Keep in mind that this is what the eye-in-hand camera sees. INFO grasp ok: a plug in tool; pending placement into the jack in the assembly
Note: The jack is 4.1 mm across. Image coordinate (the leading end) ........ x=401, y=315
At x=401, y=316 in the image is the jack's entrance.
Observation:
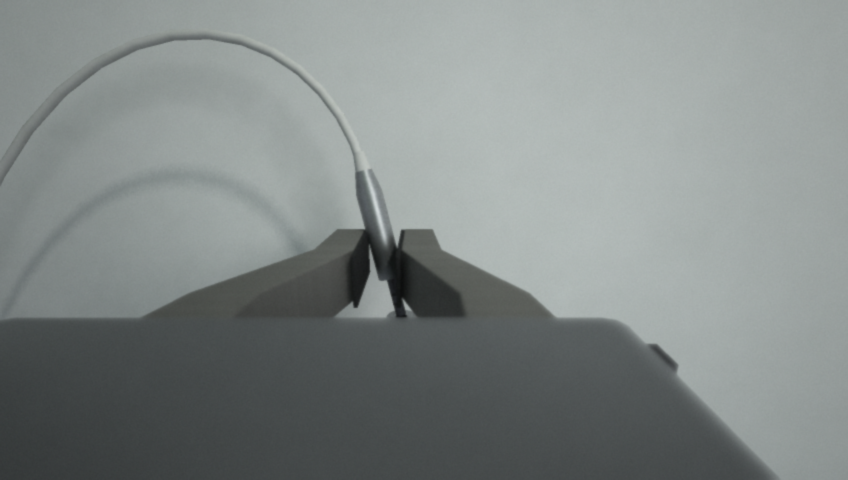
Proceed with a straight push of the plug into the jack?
Not yet. Tilt the plug's rear end 13 degrees to the right and 9 degrees toward the viewer, pivoting on its leading end. Then guide it straight in.
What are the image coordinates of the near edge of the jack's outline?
x=401, y=319
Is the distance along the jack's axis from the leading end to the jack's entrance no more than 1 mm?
Yes
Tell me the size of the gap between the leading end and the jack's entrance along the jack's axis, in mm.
0.5 mm
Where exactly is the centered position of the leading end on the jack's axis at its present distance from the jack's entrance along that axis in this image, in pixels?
x=401, y=315
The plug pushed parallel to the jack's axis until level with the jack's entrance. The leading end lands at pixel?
x=401, y=317
